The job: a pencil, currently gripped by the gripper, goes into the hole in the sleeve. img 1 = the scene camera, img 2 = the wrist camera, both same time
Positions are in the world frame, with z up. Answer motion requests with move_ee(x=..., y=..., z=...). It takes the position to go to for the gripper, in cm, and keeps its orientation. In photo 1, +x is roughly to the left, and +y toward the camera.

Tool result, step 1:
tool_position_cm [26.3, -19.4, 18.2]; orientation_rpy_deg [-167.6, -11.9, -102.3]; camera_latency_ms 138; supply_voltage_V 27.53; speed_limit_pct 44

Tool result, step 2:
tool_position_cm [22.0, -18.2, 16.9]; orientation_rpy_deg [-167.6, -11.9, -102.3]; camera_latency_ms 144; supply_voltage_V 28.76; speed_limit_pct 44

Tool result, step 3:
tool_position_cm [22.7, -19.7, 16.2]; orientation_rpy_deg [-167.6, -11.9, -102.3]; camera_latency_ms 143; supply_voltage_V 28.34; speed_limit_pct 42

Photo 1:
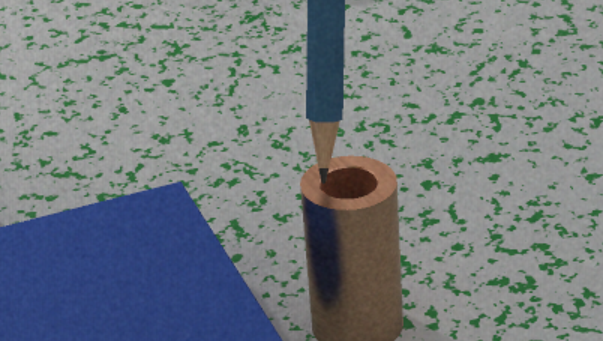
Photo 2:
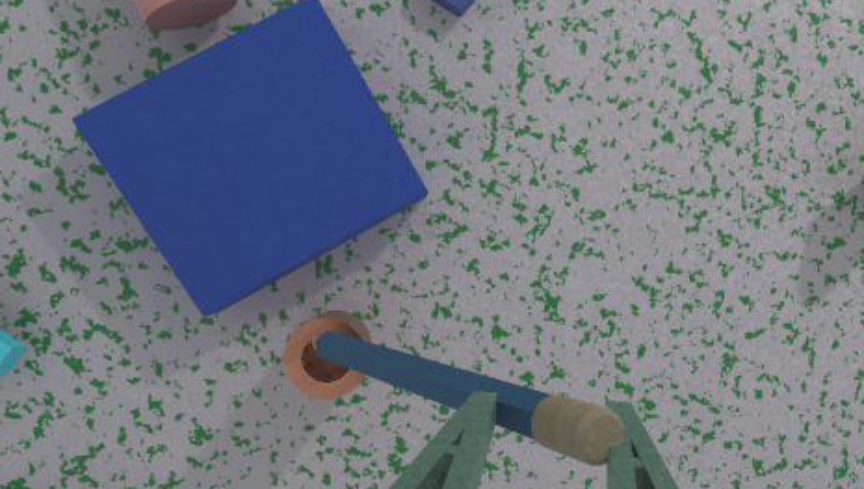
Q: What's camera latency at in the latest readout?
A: 143 ms
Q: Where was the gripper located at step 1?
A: [26.3, -19.4, 18.2]
